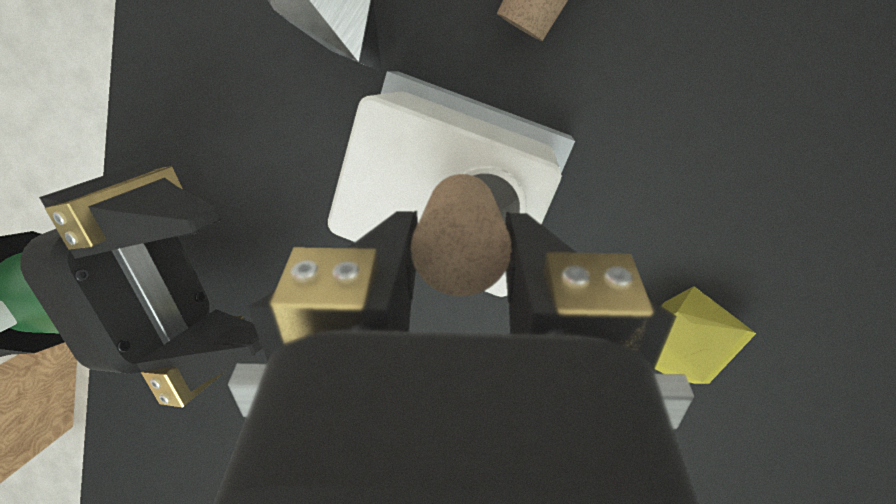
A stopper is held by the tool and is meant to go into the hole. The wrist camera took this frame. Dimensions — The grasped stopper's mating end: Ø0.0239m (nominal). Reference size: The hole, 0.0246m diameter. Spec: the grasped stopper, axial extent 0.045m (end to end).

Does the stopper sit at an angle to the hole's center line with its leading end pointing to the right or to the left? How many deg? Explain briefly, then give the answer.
Leading end at x=461, y=206
30 mm back along its center line: x=461, y=233
If it were straight, that would be at x=448, y=232
The difference has a component of 12.3 px to the right
At about 3.54 px/mm, that's 12.3 / 3.54 = 3.5 mm
Its tail end leans asin(3.5 / 30) = 7° that way, so its leading end points to the left
=> 7° left

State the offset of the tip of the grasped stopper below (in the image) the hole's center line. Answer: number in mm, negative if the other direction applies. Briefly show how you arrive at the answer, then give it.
Leading end at x=461, y=206, hole at x=484, y=208
Gap along the axis ≈ 9.3 mm
Pushed straight in, it lands at x=465, y=200
Its miss has a component of 7.2 px toward the top of the picture
Scale that way ≈ 2.77 px/mm
Offset = 7.2 / 2.77 = 2.6 mm
=> -2.6

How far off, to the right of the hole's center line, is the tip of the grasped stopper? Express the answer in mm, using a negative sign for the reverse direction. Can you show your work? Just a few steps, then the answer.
Leading end at x=461, y=206, hole at x=484, y=208
Gap along the axis ≈ 9.3 mm
Pushed straight in, it lands at x=465, y=200
Its miss has a component of 20.1 px to the left
Scale that way ≈ 2.83 px/mm
Offset = 20.1 / 2.83 = 7.1 mm
=> -7.1

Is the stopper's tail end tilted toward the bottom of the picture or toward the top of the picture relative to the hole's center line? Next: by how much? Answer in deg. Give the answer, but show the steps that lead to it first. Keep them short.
Leading end at x=461, y=206
30 mm back along its center line: x=461, y=233
If it were straight, that would be at x=448, y=232
The difference has a component of 0.0 px toward the bottom of the picture
At about 3.41 px/mm, that's 0.0 / 3.41 = 0.0 mm
Its tail end leans asin(0.0 / 30) = 0° that way
=> 0°
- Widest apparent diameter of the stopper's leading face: 66 px
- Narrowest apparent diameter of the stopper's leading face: 64 px
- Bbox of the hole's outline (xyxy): [450, 173, 520, 241]
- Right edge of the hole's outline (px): x=520, y=209
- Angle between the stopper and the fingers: 21°
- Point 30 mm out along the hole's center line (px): x=477, y=233
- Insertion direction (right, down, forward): [0.15, -0.33, 0.93]
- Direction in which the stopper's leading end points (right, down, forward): [0.03, -0.33, 0.94]
